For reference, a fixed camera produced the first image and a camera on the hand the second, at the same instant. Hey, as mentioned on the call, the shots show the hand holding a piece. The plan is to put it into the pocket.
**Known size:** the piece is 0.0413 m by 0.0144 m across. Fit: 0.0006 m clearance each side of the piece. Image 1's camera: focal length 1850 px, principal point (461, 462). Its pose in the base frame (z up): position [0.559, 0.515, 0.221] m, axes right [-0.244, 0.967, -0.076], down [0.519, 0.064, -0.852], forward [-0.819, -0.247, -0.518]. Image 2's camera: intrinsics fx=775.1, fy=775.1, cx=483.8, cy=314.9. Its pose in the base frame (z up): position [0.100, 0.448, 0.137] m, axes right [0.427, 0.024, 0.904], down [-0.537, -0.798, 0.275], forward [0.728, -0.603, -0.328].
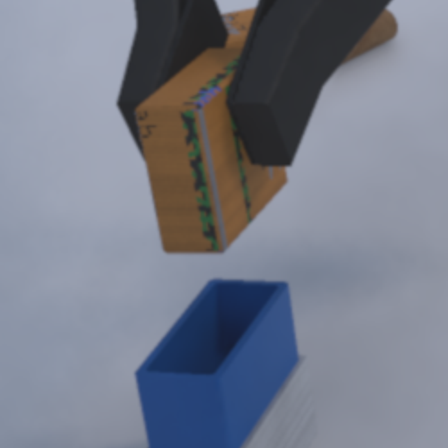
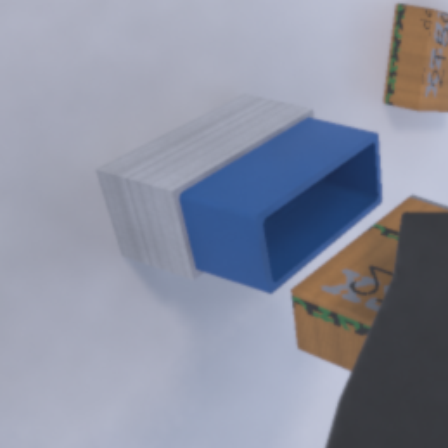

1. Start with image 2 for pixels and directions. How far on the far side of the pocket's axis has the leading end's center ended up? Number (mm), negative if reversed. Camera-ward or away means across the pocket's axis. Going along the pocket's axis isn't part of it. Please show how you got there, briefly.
Image 2: leading end at (356, 265), pocket at (327, 208)
Image 1: leading end at (228, 217), pocket at (214, 326)
Let g be the gap along the axis, d the offset away from image 2's camera, and s the offset downward in image 2
s ≈ 10.1 mm
In image 2 it looks 8.4 mm out along the axis: 0.85 g + 0.53 d - 0.02 s = 8.4
In image 1 it looks 6.8 mm across the axis (right is positive): -0.88 d - 0.48 s = 6.8
Solving: g = 18.4 mm, d = -13.2 mm
Answer: -13.2
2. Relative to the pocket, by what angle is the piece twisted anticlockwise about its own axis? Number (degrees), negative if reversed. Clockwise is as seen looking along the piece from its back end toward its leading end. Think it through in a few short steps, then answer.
Across its leading end, its midline runs from (355, 238) to (357, 291)
Matched to the pocket, that would run from (355, 238) to (357, 291)
So it's rolled about 0°
Answer: 0
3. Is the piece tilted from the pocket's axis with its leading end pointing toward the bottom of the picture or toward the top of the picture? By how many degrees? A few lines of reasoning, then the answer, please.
Leading end at (356, 265)
10 mm back along its center line: (398, 281)
If it were straight, that would be at (399, 278)
The difference has a component of 2.8 px toward the bottom of the picture
At about 5.04 px/mm, that's 2.8 / 5.04 = 0.6 mm
Its back end leans asin(0.6 / 10) = 3° that way, so its leading end points toward the top of the picture
Answer: up, 3°
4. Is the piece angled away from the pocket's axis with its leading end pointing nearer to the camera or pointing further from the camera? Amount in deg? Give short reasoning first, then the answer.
Leading end at (356, 265)
10 mm back along its center line: (398, 281)
If it were straight, that would be at (399, 278)
The difference has a component of 0.1 px nearer to the camera
At about 2.22 px/mm, that's 0.1 / 2.22 = 0.0 mm
Its back end leans asin(0.0 / 10) = 0° that way
Answer: 0°
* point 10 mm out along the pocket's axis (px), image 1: (207, 285)
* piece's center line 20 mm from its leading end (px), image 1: (212, 131)
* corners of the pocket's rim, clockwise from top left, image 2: (262, 220), (374, 140), (378, 198), (273, 284)
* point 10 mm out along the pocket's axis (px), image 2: (364, 218)
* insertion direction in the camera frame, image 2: [-0.90, -0.27, 0.33]
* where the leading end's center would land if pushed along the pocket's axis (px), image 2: (282, 243)
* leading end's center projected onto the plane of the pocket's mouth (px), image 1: (239, 292)
